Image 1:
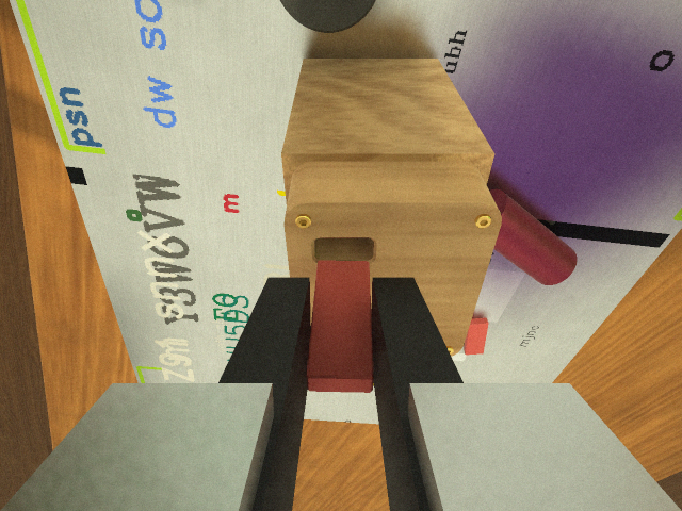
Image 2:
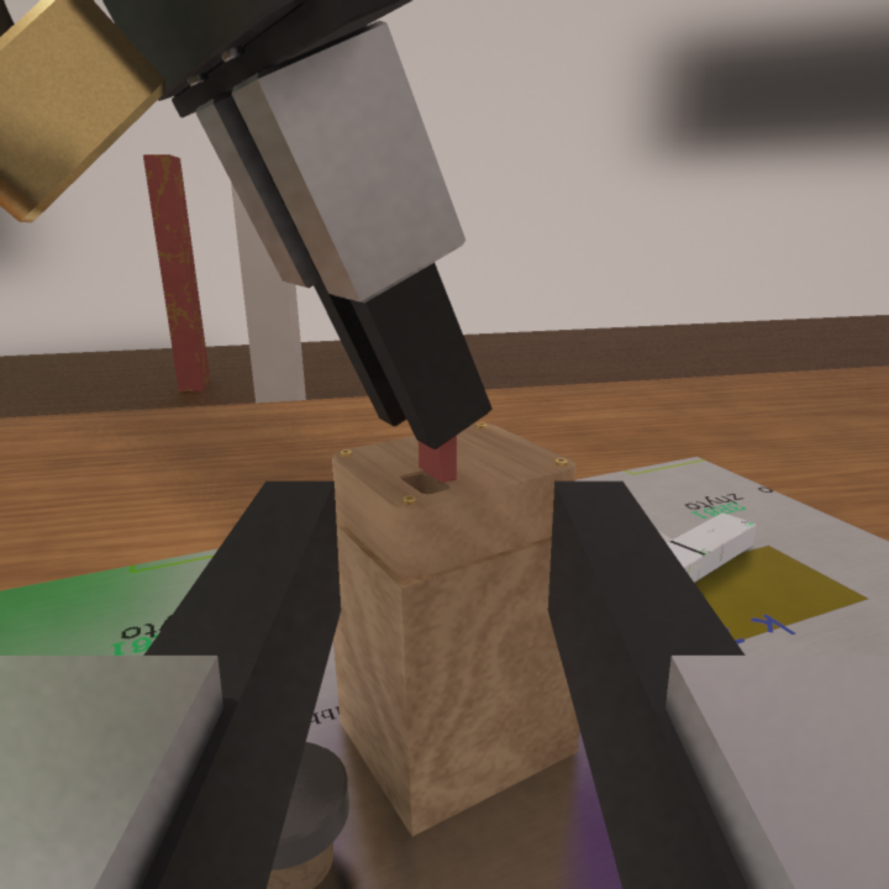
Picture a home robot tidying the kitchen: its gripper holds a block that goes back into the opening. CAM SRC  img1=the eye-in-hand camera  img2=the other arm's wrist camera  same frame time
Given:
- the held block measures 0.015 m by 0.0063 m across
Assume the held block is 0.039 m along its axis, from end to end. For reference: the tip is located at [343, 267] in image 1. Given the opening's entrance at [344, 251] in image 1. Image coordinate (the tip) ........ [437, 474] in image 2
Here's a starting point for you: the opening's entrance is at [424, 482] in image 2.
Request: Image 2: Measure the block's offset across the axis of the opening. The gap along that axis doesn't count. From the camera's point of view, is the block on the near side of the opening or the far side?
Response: The far side.

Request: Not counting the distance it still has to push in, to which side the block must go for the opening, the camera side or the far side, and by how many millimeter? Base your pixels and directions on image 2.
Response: To the camera side, 2 mm.

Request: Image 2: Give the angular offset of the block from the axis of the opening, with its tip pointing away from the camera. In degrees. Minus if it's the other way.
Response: 1

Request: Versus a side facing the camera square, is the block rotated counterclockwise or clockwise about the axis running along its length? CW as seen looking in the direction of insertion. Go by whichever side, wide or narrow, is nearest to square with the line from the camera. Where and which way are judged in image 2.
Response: Counterclockwise

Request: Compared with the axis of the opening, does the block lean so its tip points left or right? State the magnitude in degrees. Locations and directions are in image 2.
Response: Left, 1 degree

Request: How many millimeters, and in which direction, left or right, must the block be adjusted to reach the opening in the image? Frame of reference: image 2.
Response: 4 mm, left
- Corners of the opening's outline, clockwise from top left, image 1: [313, 239], [374, 239], [373, 262], [314, 262]
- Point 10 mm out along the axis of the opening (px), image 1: [344, 274]
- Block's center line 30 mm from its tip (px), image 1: [340, 351]
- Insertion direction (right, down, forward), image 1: [0.00, -0.65, 0.76]
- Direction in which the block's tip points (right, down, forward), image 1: [0.02, -0.65, 0.76]
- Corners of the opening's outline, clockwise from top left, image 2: [400, 476], [423, 471], [449, 488], [425, 494]
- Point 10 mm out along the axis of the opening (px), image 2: [423, 452]
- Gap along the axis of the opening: 0.002 m
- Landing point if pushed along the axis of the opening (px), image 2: [437, 479]
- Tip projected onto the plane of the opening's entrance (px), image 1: [343, 263]
